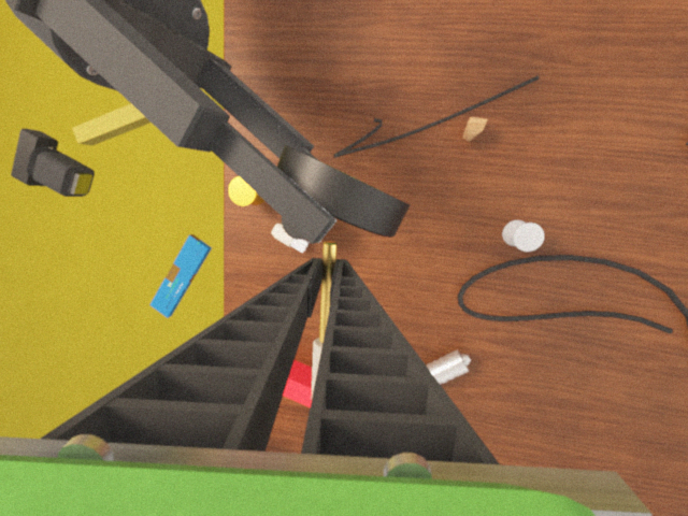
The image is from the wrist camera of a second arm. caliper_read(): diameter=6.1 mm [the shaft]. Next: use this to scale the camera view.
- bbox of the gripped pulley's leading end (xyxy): [271, 179, 394, 238]
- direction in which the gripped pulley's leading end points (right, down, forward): [-0.42, 0.88, 0.24]

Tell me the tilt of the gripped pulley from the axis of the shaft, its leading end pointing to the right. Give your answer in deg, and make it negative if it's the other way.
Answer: -21.4
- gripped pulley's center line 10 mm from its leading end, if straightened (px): [335, 184]

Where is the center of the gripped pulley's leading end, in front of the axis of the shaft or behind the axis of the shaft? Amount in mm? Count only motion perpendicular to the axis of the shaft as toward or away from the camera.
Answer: Hard to tell from this view: somewhere between 7.0 mm in front and 4.0 mm behind. A closer look or another angle would help.

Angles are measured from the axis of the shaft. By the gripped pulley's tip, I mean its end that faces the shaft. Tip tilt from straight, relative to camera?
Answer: 1.9° away from the camera.
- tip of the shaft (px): [330, 241]
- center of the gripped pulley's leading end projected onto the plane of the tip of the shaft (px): [332, 242]
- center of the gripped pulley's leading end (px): [334, 208]
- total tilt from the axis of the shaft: 21.5 deg
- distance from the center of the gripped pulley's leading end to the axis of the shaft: 2.1 mm
